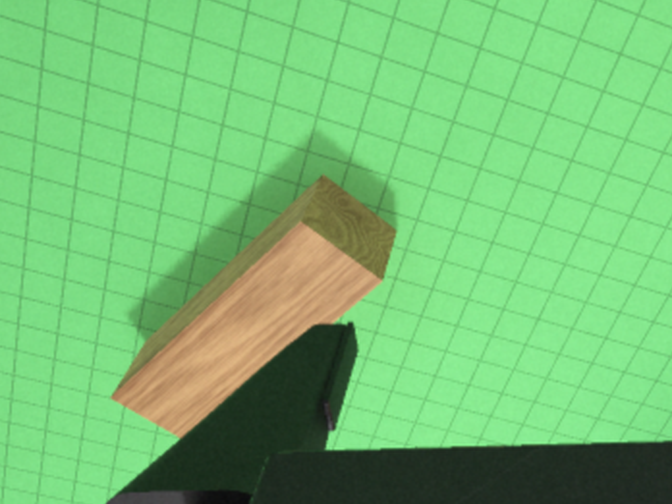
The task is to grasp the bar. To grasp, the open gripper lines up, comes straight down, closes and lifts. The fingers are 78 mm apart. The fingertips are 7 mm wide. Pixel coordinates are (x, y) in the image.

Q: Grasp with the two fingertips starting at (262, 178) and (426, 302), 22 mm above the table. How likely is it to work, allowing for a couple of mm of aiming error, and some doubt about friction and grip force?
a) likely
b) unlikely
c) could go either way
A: a
